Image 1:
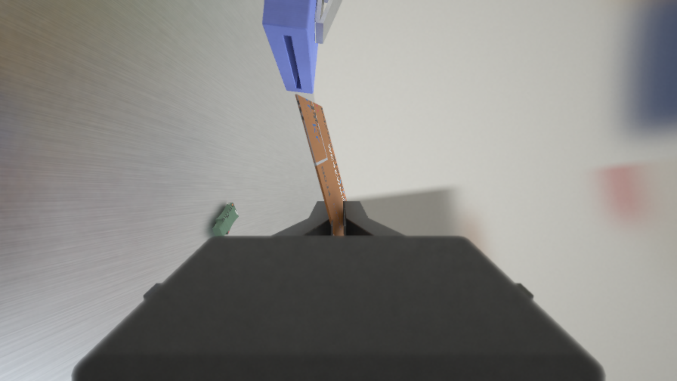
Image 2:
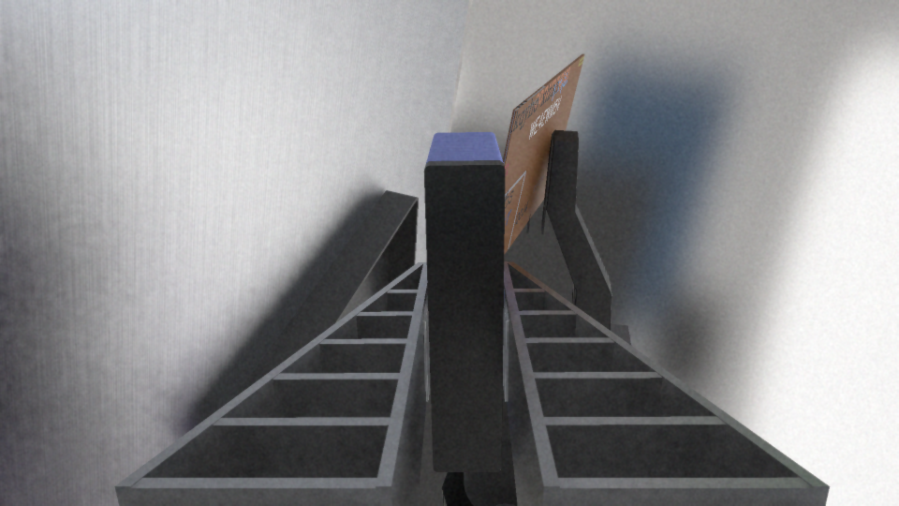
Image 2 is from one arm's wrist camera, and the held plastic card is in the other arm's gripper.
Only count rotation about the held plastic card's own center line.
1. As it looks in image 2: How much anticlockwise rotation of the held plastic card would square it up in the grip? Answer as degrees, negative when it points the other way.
+8
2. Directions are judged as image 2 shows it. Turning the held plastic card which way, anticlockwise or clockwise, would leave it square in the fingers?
Anticlockwise
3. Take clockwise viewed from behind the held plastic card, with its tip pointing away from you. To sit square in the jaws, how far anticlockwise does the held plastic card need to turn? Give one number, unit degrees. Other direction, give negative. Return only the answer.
-8
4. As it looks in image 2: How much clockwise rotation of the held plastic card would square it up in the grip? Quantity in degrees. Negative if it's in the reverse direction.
-8
